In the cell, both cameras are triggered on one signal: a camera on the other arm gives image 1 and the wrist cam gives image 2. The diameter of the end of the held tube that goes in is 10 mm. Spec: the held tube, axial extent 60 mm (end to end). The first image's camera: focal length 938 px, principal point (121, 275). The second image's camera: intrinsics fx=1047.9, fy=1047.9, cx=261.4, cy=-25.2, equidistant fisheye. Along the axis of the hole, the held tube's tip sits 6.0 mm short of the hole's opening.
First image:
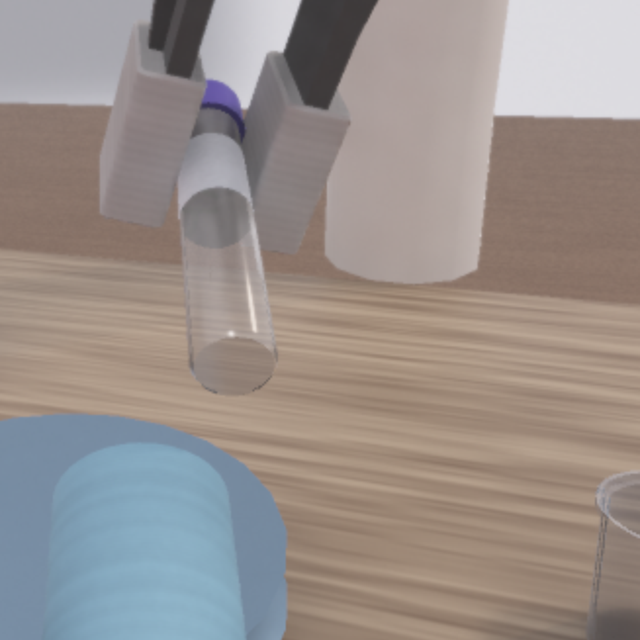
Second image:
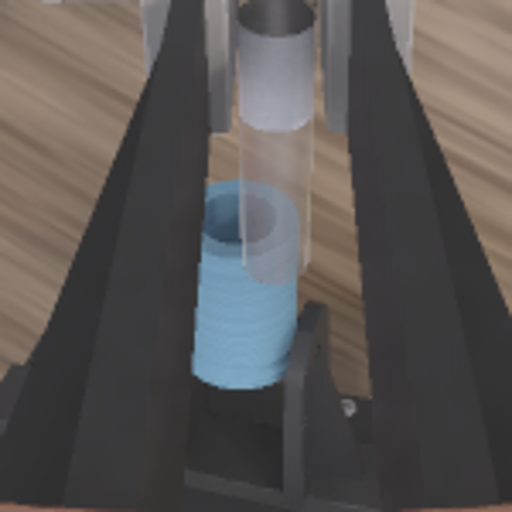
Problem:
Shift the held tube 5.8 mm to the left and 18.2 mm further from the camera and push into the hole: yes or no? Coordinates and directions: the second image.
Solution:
No. Tilt the held tube's tail end 2° further from the camera, pivoting on its tip. Then make that move, and slide it straight in.
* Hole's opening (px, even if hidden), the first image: (140, 505)
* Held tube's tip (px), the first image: (234, 367)
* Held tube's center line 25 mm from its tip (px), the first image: (218, 238)
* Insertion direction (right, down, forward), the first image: [0.00, 0.58, -0.81]
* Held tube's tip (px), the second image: (275, 264)
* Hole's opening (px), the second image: (237, 217)
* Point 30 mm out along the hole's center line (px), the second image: (233, 68)
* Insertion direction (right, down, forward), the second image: [0.01, 0.89, 0.46]
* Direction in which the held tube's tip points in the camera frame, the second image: [0.00, 0.87, 0.49]
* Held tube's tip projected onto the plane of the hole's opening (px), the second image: (275, 291)
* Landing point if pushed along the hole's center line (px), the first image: (239, 404)
